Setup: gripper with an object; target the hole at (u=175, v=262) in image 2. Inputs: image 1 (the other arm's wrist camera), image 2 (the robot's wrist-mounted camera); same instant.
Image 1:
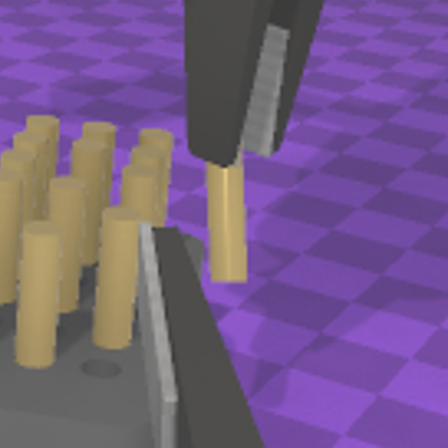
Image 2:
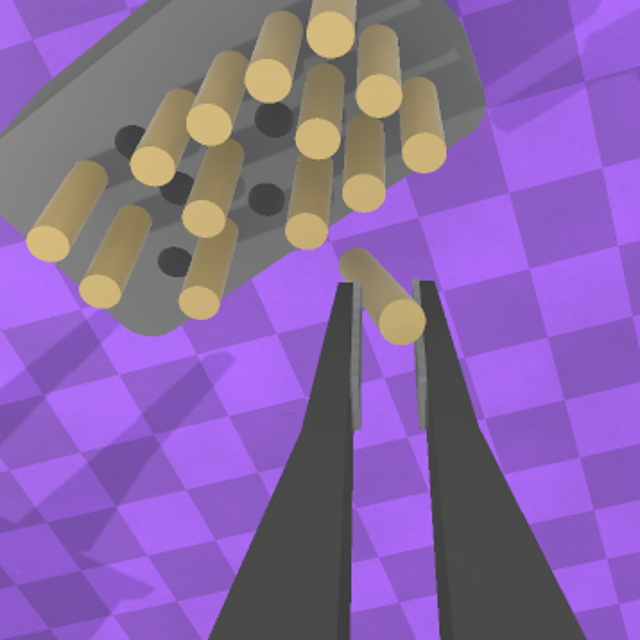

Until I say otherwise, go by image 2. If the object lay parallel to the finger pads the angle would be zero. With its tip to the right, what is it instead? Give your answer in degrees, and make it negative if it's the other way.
-11.0

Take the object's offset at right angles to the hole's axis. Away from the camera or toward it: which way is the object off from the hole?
toward

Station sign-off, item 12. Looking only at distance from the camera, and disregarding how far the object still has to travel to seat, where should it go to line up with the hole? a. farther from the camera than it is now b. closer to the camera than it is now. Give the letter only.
a

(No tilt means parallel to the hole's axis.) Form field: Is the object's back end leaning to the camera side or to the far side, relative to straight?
The back end leans 22.0° to the camera side.

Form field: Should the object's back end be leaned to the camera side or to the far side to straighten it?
The back end should be leaned 22.0° to the far side.

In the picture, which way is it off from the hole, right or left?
right

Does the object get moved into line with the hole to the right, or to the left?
left

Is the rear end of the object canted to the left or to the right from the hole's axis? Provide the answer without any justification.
Right

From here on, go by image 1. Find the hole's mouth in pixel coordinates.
x=100, y=368

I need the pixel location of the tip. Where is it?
x=229, y=281

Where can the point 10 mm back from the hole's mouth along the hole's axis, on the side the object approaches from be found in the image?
x=105, y=310

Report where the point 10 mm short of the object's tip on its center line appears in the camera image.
x=226, y=222

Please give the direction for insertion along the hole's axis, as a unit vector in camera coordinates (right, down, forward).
[-0.06, 0.95, 0.32]

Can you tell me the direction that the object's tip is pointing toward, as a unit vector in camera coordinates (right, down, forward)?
[0.03, 1.00, -0.06]

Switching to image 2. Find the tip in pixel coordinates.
x=356, y=265

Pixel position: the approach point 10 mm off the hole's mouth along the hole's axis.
x=164, y=293

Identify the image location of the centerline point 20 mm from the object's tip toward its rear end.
x=378, y=291

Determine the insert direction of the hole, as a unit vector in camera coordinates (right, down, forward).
[-0.01, -0.50, 0.87]

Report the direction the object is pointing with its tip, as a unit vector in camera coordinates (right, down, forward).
[-0.19, -0.16, 0.97]

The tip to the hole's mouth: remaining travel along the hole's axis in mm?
5.9 mm

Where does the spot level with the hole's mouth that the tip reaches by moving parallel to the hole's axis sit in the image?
x=357, y=247

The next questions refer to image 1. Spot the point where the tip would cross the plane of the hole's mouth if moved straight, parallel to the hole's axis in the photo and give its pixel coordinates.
x=225, y=312

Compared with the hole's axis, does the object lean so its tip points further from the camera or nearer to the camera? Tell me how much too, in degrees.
Nearer, 21.4°

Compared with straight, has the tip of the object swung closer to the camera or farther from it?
closer
